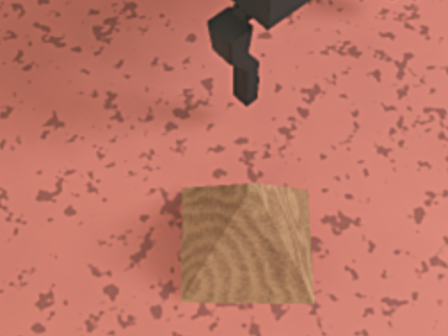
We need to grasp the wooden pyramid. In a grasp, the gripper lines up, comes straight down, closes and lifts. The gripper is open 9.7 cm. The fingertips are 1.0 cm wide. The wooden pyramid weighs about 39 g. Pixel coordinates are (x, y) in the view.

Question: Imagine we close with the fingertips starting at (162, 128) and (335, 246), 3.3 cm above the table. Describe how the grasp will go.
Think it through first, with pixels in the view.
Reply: Way in: clear.
The fingers overlap it by 1.7 cm from their tips.
They meet a corner or a slope.
That's too steep for friction to hold.
Answer: It slips out of the fingers as they lift.
